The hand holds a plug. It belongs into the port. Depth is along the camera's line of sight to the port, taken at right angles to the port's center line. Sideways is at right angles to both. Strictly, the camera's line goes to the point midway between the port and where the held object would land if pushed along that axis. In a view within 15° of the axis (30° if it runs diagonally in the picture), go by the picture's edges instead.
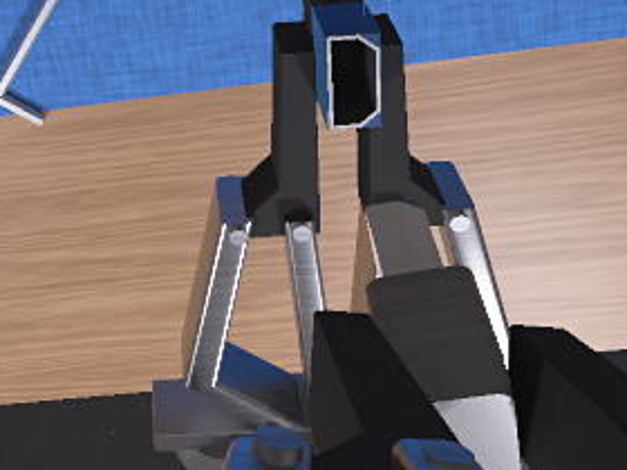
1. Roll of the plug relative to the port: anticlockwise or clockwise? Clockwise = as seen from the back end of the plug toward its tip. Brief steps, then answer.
Across its tip, its midline runs from (372, 247) to (428, 237)
Matched to the port, that would run from (371, 244) to (428, 240)
So it's rolled about 9° anticlockwise
Answer: anticlockwise

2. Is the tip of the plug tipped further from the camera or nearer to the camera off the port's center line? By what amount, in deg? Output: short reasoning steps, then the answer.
If it were straight, the plug would be seen about 37° from end-on
It's seen about 51° from end-on
Its back end leans 51 - 37 = 14° further from the camera, so its tip points nearer to the camera
Answer: nearer, 14°

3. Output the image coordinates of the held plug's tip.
(400, 242)

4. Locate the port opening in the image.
(354, 82)

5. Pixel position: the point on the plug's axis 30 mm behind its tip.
(454, 422)

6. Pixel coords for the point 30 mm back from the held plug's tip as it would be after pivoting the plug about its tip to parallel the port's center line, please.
(457, 383)

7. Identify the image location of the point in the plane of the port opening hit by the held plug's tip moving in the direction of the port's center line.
(335, 83)
